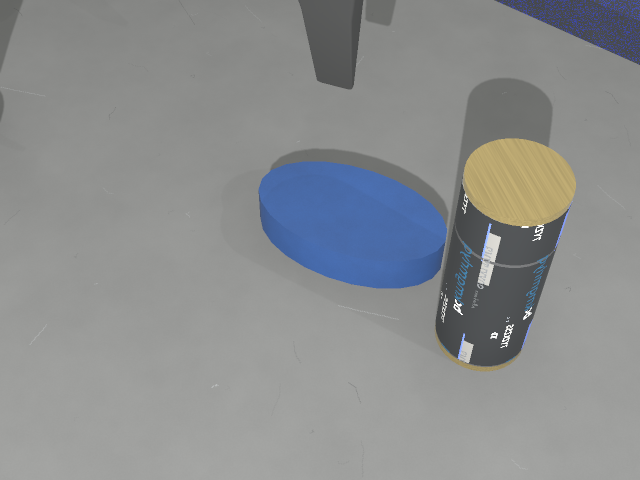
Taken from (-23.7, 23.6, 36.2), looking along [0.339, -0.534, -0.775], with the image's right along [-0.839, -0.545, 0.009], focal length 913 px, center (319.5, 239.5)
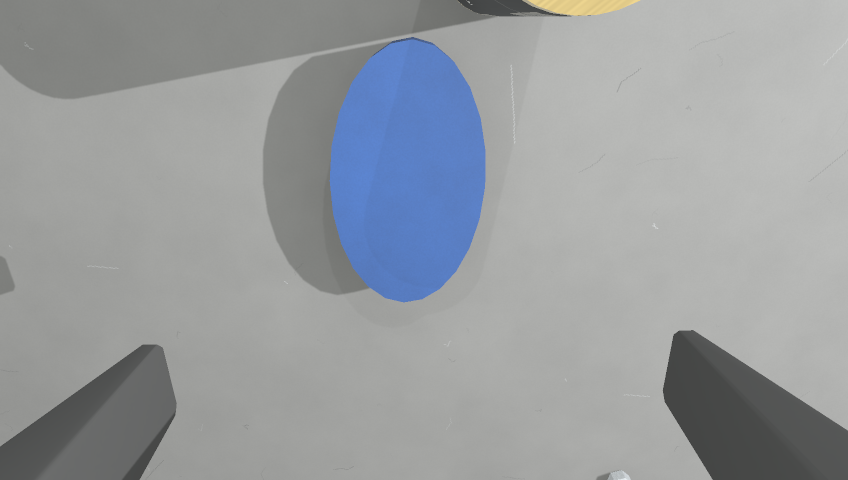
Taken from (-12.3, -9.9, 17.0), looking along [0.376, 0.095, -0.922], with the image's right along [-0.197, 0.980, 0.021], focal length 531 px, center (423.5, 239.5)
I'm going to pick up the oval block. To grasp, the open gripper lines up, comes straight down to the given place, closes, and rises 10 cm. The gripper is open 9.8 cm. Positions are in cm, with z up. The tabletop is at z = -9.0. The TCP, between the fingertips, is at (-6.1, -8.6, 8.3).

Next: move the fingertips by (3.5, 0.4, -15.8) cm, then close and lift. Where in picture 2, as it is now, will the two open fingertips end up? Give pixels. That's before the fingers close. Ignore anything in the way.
(312, 235) and (509, 230)

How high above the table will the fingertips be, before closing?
1.5 cm

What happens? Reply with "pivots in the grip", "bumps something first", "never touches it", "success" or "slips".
success

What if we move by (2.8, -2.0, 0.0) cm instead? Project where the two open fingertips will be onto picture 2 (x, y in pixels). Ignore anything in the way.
(70, 467) and (532, 454)

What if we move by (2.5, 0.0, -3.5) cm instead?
(221, 372) and (578, 363)

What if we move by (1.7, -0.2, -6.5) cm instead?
(247, 291) and (552, 283)
